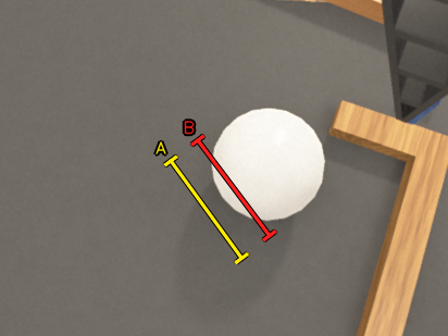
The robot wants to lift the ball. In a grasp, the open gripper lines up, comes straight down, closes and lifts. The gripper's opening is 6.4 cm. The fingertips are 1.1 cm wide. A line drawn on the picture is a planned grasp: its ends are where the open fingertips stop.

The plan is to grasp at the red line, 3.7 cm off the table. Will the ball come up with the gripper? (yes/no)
no
